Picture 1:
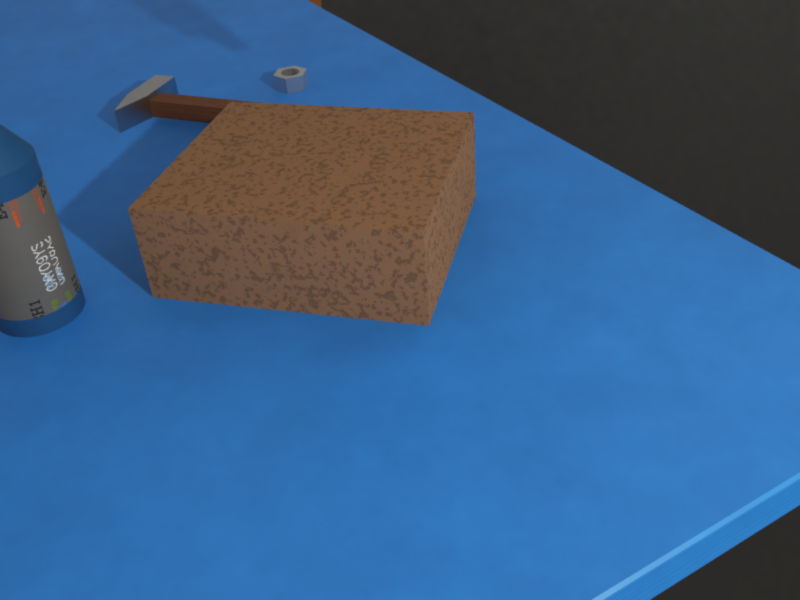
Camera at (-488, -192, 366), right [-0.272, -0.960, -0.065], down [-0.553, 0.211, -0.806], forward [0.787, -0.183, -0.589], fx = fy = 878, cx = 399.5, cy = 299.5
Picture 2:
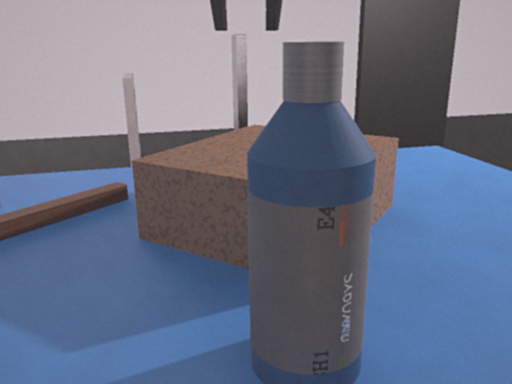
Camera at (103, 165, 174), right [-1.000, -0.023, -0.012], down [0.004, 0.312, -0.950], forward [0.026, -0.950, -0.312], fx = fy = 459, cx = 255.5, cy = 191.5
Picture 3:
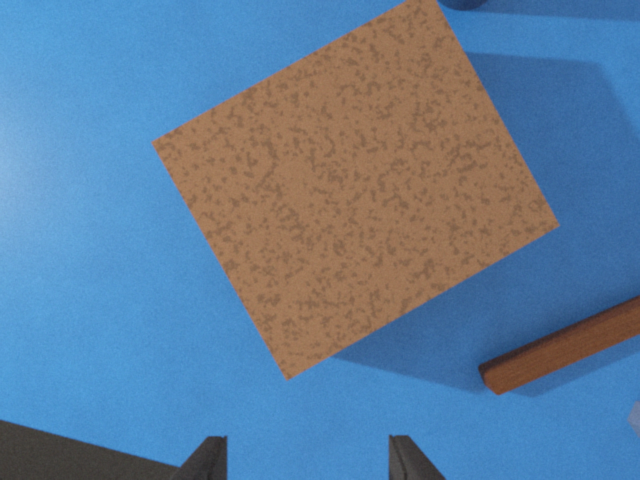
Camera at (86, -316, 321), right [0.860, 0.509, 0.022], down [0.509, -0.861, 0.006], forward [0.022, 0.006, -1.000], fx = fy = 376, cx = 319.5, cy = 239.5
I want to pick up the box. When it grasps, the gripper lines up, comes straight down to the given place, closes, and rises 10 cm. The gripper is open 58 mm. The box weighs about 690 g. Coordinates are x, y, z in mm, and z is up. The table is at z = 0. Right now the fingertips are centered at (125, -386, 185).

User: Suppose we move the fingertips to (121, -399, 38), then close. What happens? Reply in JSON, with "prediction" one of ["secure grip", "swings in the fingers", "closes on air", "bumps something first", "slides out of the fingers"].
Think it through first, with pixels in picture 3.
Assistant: Open fingertips: (257, 356) and (334, 356)
Their height above the table: 38 mm
Way in: clear.
The fingers overlap it by 37 mm from their tips.
They meet a corner or a slope.
That's too steep for friction to hold.
Answer: {"prediction": "slides out of the fingers"}

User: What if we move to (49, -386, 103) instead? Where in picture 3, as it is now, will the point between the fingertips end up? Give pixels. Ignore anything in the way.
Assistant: (195, 309)

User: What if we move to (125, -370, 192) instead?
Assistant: (331, 431)

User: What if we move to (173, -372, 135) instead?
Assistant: (407, 423)
